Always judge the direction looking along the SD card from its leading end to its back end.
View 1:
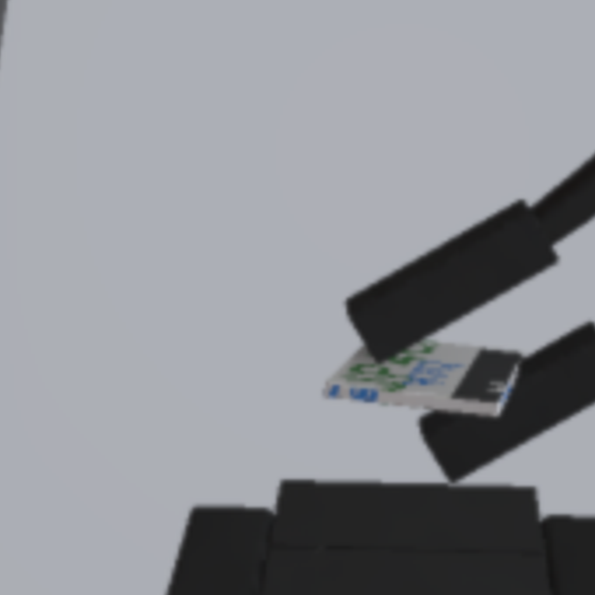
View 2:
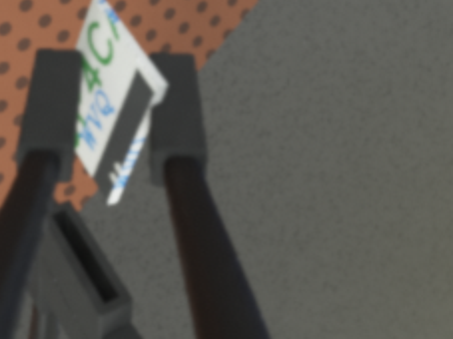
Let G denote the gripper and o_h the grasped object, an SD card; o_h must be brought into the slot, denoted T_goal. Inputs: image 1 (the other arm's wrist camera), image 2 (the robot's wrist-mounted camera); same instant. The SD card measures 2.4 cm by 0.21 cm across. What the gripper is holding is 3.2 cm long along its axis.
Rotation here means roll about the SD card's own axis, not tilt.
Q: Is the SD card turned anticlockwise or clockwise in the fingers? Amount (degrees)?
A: Clockwise, 32 degrees
